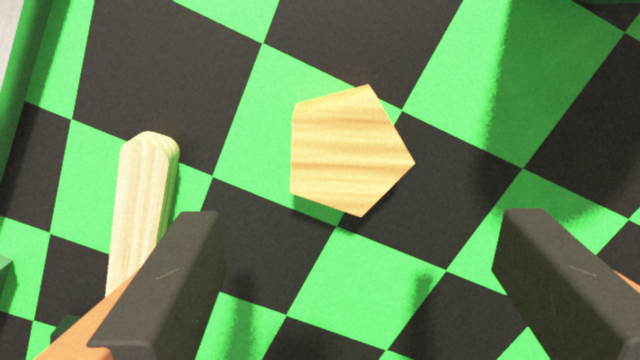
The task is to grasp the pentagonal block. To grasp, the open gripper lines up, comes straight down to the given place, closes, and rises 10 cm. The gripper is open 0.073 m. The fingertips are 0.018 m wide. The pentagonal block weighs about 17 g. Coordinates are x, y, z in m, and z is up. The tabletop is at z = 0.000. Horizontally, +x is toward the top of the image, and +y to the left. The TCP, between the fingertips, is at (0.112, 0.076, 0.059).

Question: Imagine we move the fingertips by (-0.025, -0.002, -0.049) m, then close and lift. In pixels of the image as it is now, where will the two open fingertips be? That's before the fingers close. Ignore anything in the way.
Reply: (262, 226) and (437, 225)

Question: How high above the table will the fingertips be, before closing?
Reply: 0.010 m

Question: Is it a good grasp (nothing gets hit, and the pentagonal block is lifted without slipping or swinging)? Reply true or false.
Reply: false

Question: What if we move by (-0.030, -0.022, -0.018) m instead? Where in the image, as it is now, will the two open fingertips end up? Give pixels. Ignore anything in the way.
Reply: (308, 286) and (518, 285)

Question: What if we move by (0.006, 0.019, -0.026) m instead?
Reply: (183, 182) and (407, 180)
